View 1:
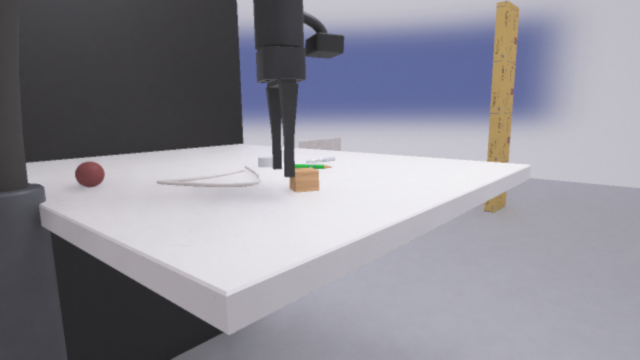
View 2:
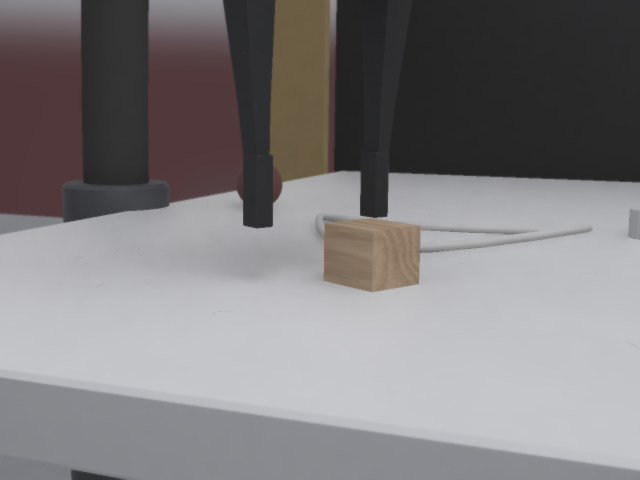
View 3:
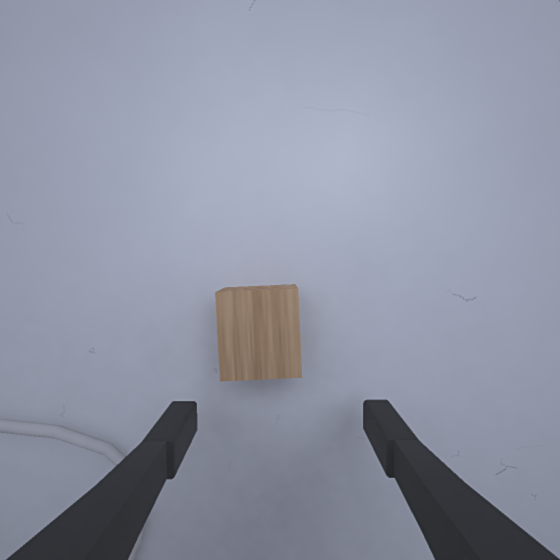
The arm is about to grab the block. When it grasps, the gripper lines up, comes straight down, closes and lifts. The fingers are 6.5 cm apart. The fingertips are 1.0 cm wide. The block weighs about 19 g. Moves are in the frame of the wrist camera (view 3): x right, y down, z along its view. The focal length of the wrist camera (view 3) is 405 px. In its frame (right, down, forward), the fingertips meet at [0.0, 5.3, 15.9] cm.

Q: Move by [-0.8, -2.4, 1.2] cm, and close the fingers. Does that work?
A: Yes
